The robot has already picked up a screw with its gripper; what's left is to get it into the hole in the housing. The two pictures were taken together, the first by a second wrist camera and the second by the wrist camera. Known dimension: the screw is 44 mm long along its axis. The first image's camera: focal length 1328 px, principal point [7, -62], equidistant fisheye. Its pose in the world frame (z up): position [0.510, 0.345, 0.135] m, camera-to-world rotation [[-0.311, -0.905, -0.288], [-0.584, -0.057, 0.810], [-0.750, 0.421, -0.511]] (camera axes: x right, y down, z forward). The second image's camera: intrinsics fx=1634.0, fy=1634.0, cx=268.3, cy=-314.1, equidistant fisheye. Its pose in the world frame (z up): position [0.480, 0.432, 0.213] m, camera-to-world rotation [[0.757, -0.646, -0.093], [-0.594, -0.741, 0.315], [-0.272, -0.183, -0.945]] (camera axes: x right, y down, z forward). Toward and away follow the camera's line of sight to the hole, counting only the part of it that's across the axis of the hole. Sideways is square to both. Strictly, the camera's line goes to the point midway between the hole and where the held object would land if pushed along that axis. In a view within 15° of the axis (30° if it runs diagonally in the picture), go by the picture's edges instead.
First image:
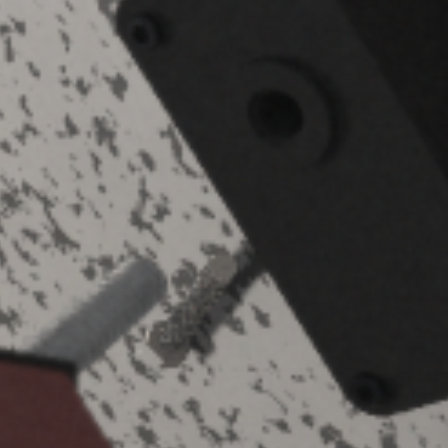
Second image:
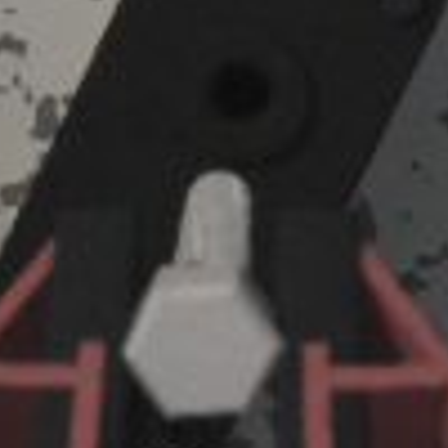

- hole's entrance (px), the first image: [277, 118]
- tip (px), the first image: [145, 278]
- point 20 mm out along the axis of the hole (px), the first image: [195, 191]
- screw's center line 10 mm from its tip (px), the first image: [92, 324]
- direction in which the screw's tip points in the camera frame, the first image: [0.61, -0.29, 0.74]
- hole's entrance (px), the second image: [241, 96]
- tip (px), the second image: [219, 201]
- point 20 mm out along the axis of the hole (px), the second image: [231, 131]
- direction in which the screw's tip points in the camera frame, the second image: [0.00, 0.08, 1.00]
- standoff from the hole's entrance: 35.1 mm
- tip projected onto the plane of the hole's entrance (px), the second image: [239, 127]
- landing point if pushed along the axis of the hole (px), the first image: [298, 136]

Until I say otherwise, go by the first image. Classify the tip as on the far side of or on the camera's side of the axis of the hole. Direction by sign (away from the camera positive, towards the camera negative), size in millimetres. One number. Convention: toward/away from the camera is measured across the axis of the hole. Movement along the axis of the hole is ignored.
-0.5

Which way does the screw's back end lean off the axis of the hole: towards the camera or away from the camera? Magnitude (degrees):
2 deg towards

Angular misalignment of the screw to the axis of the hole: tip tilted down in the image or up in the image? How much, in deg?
1 deg down

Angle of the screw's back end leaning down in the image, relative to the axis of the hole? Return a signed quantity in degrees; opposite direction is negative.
-1
